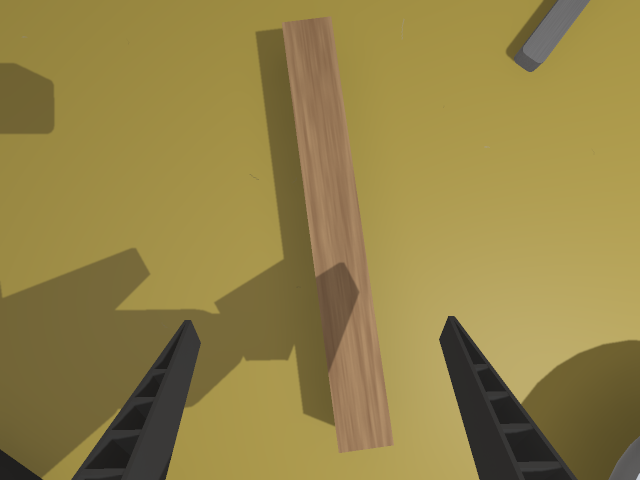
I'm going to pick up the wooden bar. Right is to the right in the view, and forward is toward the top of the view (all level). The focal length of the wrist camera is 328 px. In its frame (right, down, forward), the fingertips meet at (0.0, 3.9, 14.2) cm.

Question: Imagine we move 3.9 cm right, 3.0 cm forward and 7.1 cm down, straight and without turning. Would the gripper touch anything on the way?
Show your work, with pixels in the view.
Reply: Path of the gripper's tip: (320, 329) to (378, 262)
Height above the table: 8.4 cm to 1.3 cm
Nothing is in the way.
Answer: No

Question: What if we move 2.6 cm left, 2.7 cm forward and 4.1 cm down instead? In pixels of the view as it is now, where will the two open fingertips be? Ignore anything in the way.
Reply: (178, 268) and (368, 266)

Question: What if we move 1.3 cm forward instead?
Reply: (197, 302) and (442, 298)

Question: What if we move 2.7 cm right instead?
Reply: (259, 331) and (506, 328)

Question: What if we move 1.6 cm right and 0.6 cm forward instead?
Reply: (232, 317) and (479, 314)
